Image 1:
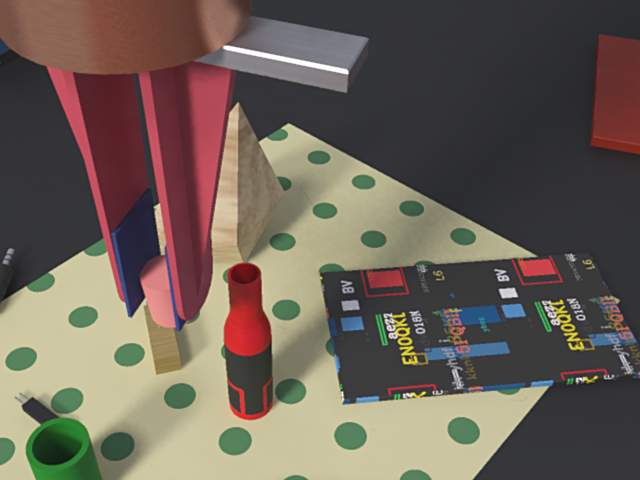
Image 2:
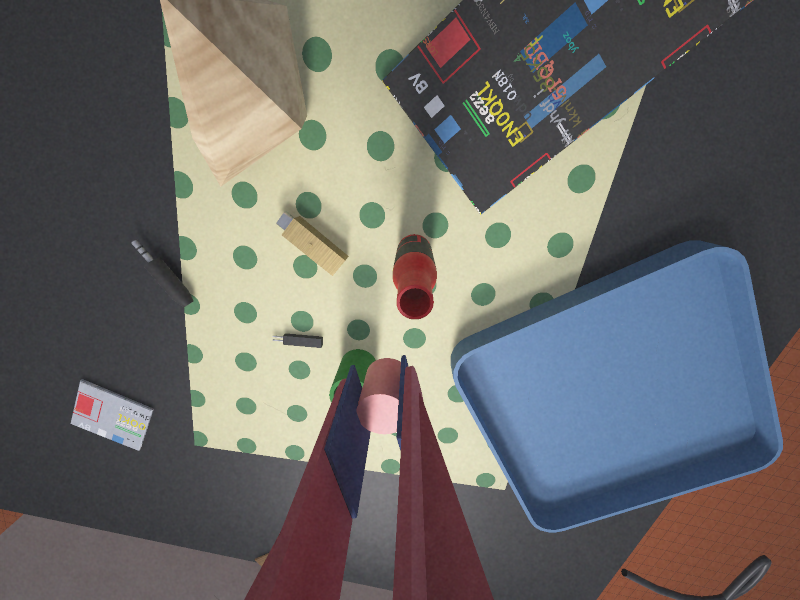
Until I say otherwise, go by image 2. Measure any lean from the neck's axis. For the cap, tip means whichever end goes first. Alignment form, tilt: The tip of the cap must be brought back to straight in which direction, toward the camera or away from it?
The tip must be brought back 4° away from the camera.
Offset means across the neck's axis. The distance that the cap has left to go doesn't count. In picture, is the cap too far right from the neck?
No
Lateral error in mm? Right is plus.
-7 mm
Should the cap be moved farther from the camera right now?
No
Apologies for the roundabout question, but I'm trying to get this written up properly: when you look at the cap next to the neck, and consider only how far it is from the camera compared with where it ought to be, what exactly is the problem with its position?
It's too far from the camera
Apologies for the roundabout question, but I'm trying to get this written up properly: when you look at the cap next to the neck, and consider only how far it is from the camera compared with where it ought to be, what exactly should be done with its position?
Move it closer to the camera
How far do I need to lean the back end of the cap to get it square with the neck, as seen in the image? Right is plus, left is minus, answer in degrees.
2°
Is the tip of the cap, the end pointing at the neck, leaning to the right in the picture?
Yes
